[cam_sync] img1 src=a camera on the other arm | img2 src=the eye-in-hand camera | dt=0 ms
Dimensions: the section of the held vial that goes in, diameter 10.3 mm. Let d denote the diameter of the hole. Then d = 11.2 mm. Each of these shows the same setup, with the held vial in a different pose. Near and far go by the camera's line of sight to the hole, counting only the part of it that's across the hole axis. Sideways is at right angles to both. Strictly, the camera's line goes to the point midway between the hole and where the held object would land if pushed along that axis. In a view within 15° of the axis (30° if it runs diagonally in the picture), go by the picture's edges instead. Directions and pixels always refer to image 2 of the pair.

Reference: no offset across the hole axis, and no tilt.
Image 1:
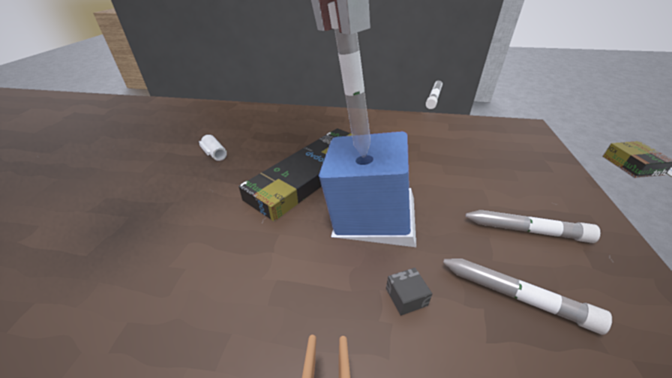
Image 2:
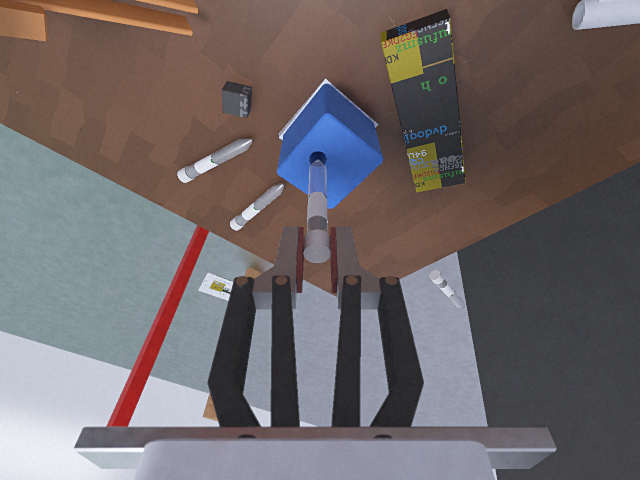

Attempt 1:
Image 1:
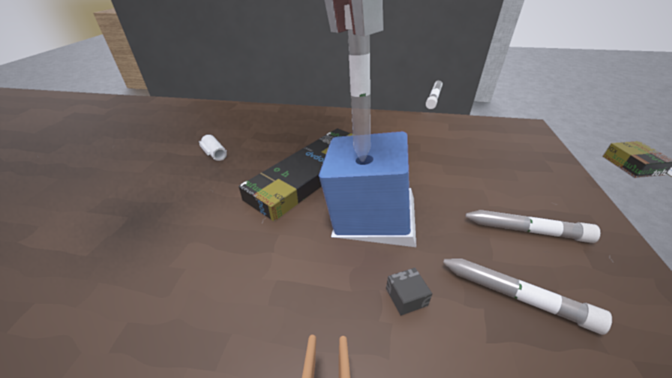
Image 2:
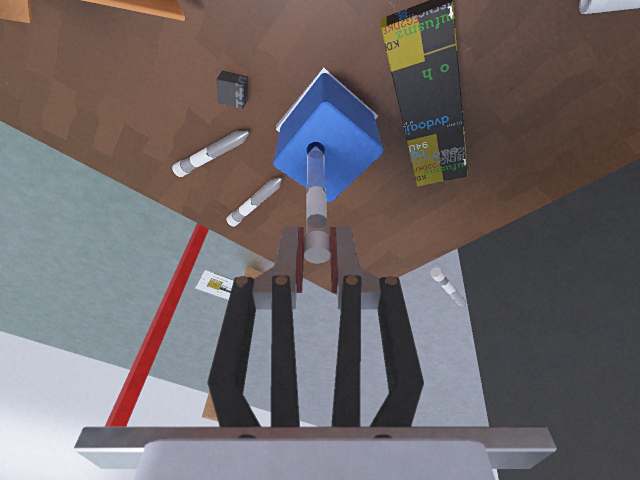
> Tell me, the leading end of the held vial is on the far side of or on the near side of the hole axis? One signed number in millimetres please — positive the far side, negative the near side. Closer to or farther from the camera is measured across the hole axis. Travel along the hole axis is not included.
-1
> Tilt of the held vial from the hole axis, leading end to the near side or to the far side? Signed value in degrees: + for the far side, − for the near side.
-7
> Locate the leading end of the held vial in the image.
(315, 148)
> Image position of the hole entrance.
(315, 150)
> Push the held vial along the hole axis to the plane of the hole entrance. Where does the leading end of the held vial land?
(315, 148)

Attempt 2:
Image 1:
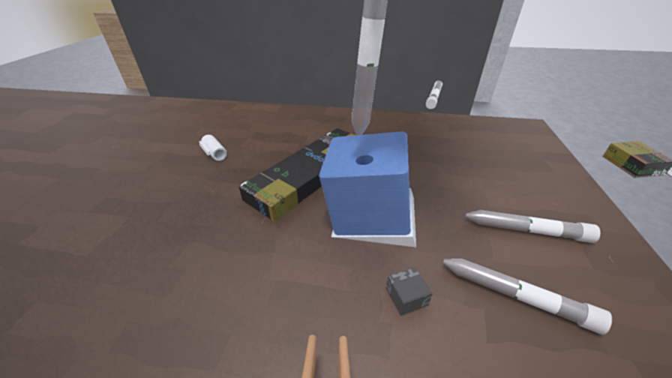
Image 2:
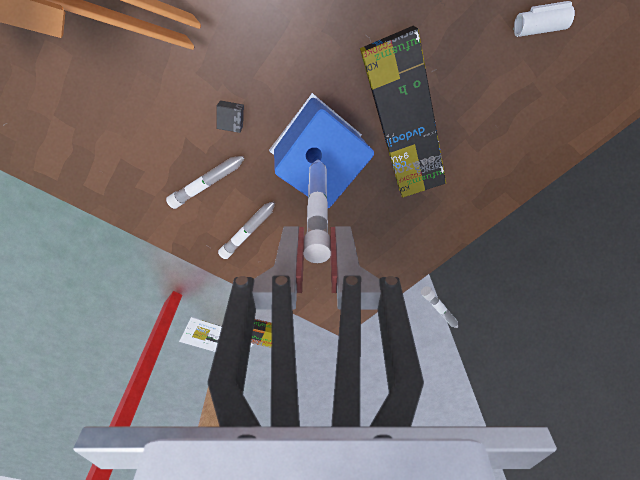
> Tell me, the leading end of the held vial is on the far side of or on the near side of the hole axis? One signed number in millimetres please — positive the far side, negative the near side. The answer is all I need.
-1
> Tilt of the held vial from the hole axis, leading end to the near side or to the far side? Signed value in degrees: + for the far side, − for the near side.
-9
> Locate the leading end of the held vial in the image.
(317, 161)
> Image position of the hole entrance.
(313, 155)
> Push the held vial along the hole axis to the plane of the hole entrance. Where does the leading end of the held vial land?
(314, 153)
